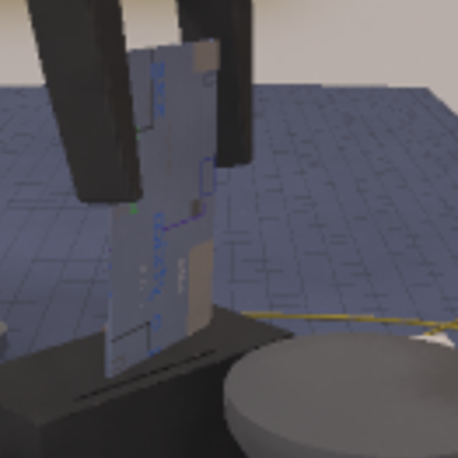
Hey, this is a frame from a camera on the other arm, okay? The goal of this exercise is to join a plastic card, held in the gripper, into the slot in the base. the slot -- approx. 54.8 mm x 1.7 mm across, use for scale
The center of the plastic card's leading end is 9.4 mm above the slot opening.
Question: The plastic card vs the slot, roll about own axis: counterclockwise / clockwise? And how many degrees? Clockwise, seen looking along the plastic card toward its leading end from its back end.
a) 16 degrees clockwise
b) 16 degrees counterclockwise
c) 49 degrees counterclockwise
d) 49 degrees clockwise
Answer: b

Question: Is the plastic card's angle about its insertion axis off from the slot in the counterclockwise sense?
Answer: Yes.

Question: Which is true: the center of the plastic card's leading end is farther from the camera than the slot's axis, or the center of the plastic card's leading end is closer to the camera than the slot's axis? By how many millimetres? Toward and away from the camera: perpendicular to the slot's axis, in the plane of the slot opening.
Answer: Unclear from this view: somewhere between 9.0 mm closer and 2.0 mm farther. A closer look or another angle would help.

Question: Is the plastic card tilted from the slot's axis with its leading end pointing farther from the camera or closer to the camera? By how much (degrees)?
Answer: 1 degree closer

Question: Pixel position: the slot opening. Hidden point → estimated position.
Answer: (149, 373)

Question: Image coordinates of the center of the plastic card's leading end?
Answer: (162, 349)

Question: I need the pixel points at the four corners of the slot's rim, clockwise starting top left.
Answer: (75, 398), (213, 350), (216, 351), (78, 400)

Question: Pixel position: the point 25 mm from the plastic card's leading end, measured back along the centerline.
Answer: (164, 265)

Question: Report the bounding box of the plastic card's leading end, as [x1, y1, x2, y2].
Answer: [110, 324, 208, 377]

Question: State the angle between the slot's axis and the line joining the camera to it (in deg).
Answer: 67

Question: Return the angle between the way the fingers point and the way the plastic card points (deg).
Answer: 9

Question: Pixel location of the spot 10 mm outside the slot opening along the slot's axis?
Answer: (149, 341)

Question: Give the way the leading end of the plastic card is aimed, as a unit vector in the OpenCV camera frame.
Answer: [0.01, 0.93, 0.37]

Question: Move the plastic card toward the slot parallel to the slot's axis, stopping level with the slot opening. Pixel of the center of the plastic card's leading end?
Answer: (162, 379)

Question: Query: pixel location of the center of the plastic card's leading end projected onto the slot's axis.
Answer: (149, 343)

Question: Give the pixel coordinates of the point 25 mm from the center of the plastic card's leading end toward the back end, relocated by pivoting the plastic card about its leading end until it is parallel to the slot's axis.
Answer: (161, 265)
